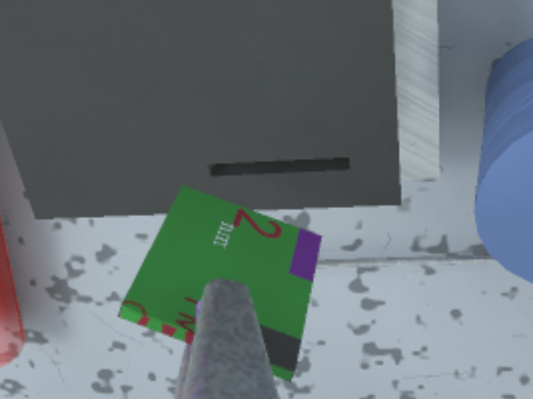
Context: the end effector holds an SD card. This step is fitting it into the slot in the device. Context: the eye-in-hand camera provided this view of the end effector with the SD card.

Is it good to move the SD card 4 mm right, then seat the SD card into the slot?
Not yet. Swing the SD card's back end 6° right and 9° to the far side, pivoting on its leading end. Turn it 23° counterclockwise, as seen from its back end. Then make that move, and push it straight in.
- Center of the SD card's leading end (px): x=250, y=214
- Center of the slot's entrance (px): x=278, y=167
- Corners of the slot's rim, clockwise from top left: x=207, y=164, x=349, y=157, x=350, y=169, x=210, y=176
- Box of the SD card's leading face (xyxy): [179, 184, 322, 245]
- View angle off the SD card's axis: 34°
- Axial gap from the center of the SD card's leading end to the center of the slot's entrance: 13 mm
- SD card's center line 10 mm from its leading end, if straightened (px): x=244, y=258
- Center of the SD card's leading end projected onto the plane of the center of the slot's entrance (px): x=256, y=166
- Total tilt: 11°
